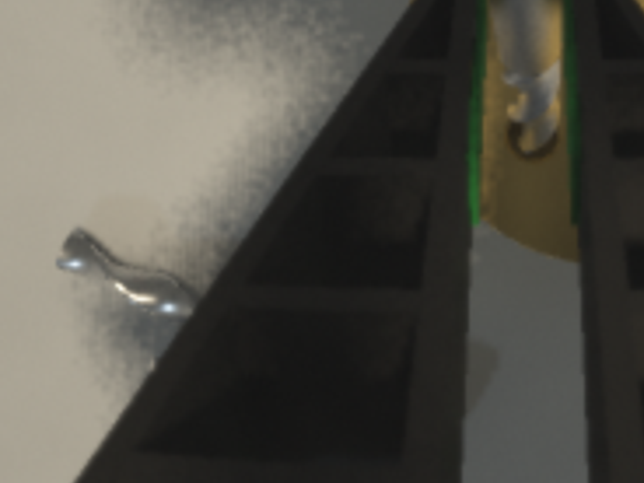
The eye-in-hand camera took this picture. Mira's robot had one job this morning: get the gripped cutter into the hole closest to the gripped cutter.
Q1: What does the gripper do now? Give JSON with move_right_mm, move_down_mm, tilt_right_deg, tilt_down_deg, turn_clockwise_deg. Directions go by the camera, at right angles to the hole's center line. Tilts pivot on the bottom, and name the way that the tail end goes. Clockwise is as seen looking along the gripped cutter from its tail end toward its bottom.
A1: {"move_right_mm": -0.2, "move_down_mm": 0.0, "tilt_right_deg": 1, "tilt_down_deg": 7, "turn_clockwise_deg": 0}
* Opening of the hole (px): [533, 134]
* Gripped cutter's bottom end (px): [534, 129]
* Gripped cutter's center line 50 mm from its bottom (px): [529, 45]

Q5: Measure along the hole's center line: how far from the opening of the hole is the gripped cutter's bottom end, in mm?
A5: Hard to tell when looking along the axis: about 0 to 16 mm. A side view would help.
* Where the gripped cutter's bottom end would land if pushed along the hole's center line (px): [534, 134]
